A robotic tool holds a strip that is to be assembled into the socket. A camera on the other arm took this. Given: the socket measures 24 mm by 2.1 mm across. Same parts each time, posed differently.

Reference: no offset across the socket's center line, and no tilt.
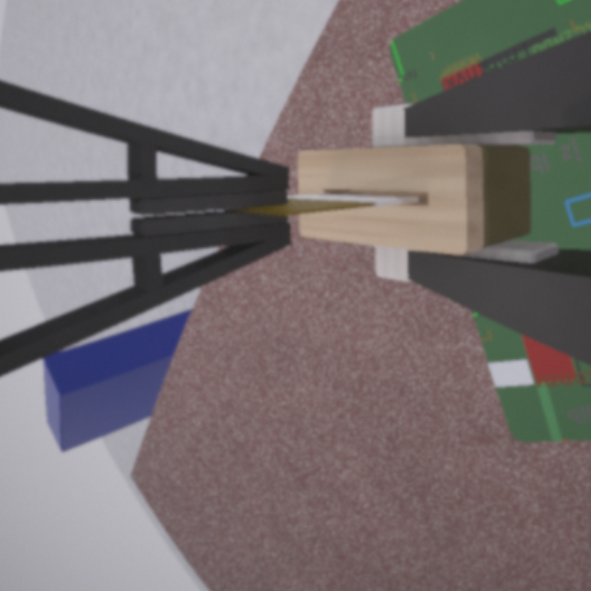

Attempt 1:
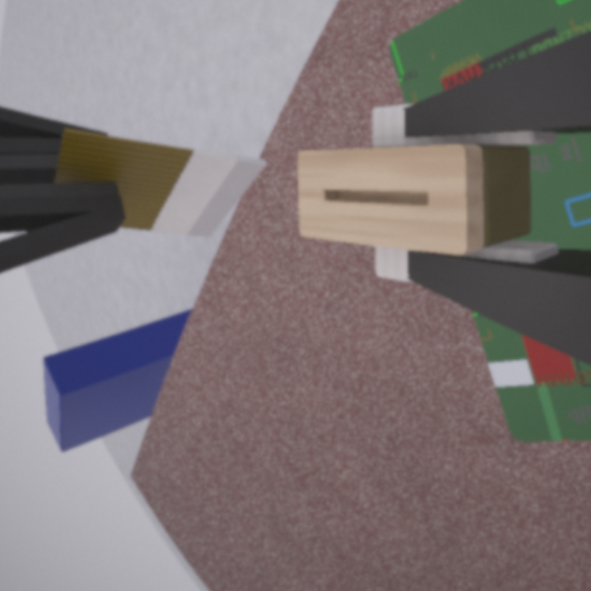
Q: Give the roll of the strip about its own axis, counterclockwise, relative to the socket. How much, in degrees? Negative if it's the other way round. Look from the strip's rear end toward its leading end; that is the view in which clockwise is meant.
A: 30
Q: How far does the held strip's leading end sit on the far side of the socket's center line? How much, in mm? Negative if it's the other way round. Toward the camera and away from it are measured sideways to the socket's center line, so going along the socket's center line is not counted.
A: 4.5
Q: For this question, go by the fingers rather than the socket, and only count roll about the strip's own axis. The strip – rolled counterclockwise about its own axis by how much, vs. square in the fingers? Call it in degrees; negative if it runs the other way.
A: 1
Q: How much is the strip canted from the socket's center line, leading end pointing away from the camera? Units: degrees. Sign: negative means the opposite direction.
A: -11
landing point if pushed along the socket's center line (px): [351, 193]
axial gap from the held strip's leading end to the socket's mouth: 24.6 mm

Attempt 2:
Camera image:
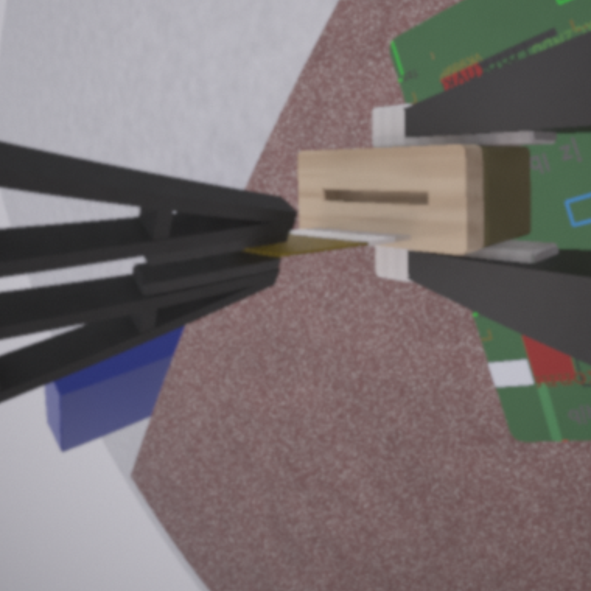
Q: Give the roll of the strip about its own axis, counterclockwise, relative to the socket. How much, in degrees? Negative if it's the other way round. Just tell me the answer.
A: 1
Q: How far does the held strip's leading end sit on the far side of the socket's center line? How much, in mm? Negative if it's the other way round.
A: 3.4
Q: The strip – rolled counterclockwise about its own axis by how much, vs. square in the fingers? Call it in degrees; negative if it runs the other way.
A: 31
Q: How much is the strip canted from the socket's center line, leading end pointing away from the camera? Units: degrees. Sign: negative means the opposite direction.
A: 0
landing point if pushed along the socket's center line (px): [361, 233]
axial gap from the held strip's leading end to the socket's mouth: 0.2 mm

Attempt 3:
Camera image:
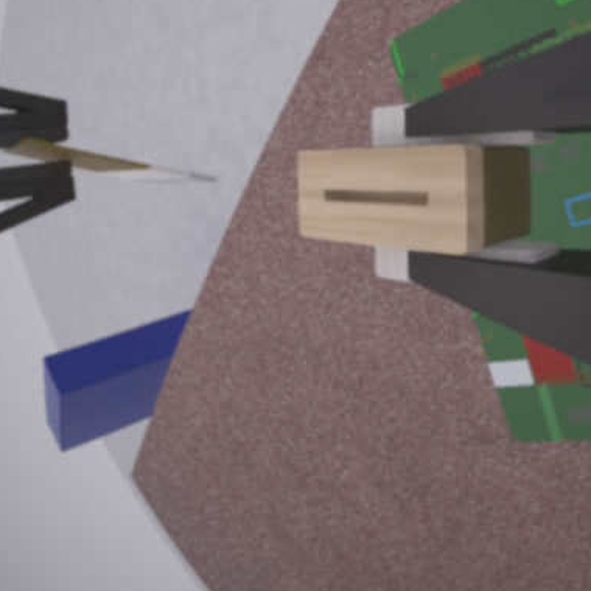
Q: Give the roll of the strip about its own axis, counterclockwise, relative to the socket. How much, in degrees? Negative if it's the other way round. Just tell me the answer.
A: 1
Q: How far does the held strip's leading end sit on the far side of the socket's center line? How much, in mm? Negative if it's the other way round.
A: 12.5
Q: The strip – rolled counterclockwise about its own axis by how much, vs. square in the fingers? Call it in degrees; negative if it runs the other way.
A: 0
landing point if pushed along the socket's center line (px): [320, 175]
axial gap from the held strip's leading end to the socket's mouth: 29.5 mm
